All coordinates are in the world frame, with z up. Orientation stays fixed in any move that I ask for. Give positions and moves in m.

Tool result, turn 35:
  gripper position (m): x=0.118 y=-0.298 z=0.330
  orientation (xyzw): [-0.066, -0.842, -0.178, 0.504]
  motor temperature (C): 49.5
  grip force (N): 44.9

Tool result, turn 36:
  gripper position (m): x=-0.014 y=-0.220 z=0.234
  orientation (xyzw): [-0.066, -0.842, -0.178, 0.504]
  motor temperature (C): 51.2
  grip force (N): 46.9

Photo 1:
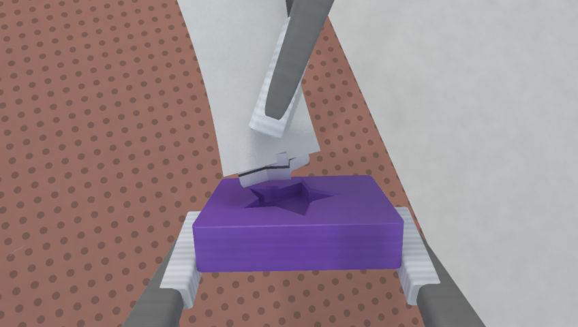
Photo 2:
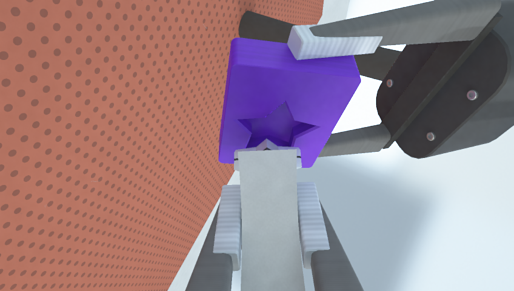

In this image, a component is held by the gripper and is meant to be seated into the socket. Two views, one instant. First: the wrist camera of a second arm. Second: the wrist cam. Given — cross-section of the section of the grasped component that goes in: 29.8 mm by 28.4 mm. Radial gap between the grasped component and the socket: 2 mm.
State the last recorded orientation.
[-0.066, -0.842, -0.178, 0.504]

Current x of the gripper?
-0.014 m
